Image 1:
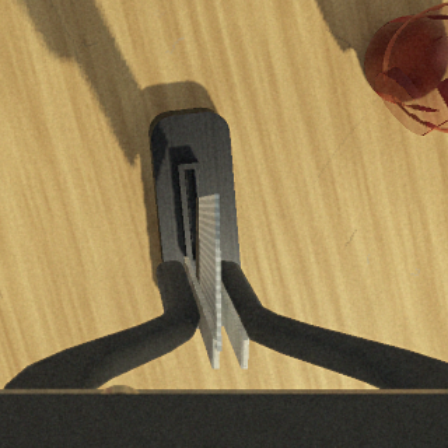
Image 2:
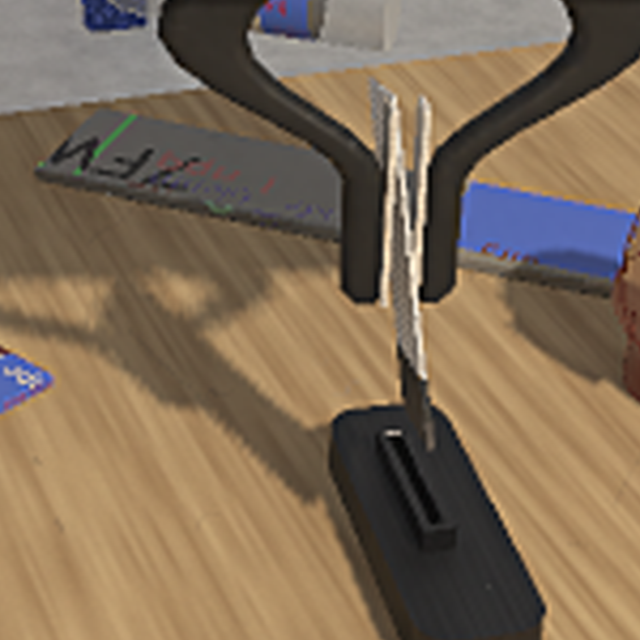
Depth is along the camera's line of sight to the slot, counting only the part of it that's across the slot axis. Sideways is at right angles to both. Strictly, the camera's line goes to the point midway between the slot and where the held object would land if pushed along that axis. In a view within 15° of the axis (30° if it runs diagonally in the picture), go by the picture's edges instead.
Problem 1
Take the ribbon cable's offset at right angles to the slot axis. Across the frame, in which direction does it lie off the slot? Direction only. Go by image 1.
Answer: left
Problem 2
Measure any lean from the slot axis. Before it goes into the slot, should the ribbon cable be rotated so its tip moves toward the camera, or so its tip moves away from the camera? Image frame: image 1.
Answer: It should be rotated so its tip moves toward the camera.
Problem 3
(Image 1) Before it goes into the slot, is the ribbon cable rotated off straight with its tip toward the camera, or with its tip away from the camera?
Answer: It's rotated with its tip away from the camera.
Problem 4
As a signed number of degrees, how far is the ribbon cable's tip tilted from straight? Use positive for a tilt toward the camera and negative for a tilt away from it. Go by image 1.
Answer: -20°
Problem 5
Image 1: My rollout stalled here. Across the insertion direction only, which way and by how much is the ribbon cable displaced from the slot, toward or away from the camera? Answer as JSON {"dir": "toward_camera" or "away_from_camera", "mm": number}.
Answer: {"dir": "away_from_camera", "mm": 3}
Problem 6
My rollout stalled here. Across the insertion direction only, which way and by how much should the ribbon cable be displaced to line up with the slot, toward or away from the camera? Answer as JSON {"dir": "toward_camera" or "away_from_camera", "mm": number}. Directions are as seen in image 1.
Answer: {"dir": "toward_camera", "mm": 3}
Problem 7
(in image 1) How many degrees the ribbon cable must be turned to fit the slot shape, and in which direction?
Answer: 7° counterclockwise
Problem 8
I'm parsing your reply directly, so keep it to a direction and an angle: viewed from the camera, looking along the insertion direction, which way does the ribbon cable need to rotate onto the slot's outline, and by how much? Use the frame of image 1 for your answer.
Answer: counterclockwise 7°
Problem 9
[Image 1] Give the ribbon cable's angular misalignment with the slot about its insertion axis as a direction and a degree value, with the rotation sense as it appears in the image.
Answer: clockwise 7 deg
